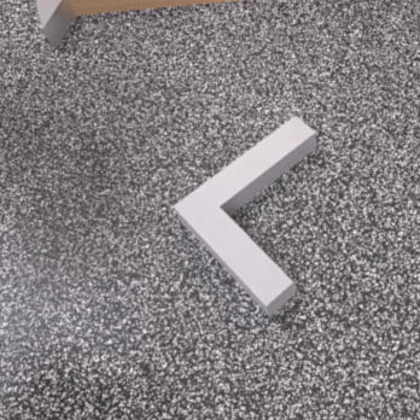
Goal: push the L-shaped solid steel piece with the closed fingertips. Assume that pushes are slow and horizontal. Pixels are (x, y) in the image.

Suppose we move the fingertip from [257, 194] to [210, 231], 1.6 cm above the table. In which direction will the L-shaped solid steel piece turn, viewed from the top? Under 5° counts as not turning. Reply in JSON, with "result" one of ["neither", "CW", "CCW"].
{"result": "neither"}
